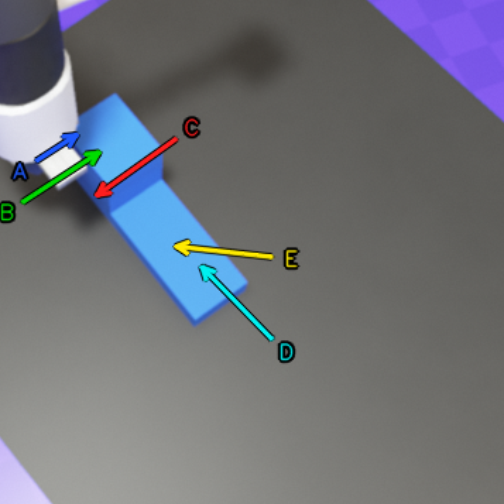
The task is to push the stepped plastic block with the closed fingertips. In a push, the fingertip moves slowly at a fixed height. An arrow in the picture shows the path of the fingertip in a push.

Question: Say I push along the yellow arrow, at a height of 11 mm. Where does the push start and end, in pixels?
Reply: From (271, 256) to (176, 246)

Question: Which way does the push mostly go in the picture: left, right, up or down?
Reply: left

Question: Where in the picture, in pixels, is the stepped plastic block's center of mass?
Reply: (134, 190)

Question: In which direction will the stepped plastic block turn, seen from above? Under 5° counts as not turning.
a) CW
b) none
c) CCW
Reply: a
